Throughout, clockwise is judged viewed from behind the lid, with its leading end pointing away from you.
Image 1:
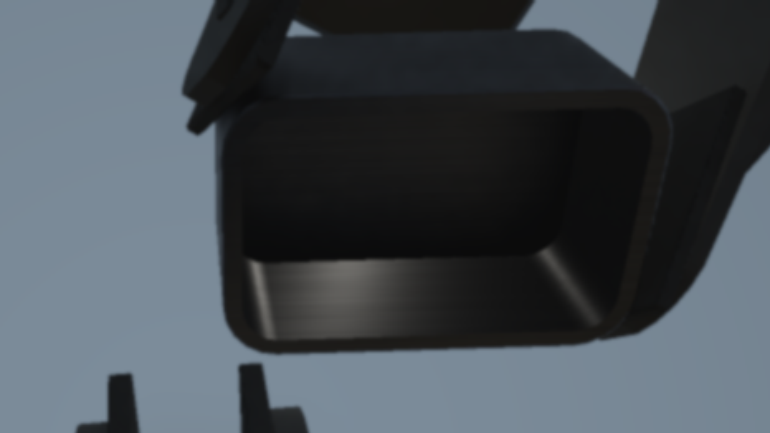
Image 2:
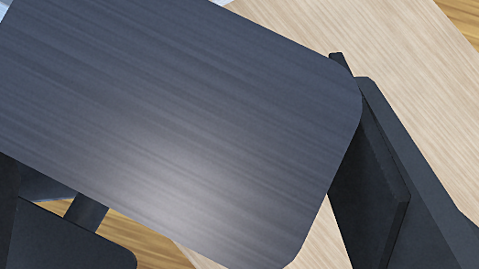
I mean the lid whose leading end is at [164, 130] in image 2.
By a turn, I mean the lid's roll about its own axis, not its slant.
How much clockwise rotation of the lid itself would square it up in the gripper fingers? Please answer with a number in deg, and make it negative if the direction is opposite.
-32
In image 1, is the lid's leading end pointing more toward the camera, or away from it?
toward
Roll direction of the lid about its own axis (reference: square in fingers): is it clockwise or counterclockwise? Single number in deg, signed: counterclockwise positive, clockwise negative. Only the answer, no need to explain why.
-32
